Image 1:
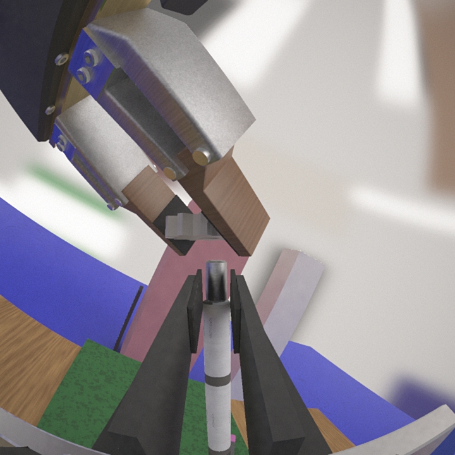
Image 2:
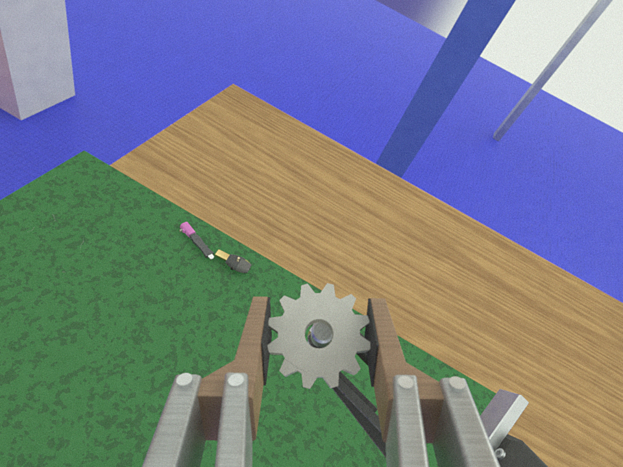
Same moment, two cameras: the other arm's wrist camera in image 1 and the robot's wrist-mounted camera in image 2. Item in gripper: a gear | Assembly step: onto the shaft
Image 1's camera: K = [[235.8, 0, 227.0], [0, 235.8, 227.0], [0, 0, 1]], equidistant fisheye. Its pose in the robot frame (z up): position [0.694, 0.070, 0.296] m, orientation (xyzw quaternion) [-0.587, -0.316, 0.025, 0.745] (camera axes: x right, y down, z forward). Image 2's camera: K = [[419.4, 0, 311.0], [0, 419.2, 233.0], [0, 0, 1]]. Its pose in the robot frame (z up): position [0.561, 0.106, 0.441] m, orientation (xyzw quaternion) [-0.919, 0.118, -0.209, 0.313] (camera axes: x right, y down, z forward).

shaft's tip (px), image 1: (216, 260)
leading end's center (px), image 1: (207, 238)
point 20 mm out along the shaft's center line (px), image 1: (216, 216)
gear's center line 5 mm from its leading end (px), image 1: (207, 227)
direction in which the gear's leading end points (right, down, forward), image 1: [0.00, 0.99, -0.11]
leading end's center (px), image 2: (318, 336)
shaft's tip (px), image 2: (322, 331)
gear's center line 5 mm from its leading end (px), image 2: (318, 334)
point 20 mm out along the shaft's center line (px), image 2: (324, 323)
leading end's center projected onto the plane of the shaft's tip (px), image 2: (317, 339)
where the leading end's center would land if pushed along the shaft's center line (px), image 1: (207, 260)
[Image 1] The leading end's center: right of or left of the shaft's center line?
left
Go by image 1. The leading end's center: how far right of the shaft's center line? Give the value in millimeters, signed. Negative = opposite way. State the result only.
-4.0
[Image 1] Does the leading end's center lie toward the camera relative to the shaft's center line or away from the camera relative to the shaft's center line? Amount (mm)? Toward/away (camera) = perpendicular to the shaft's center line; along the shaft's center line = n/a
0.8 mm toward
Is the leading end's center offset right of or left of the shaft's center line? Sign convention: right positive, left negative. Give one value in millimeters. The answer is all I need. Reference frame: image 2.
-2.0
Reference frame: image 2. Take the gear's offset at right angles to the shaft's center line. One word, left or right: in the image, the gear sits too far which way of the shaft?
left
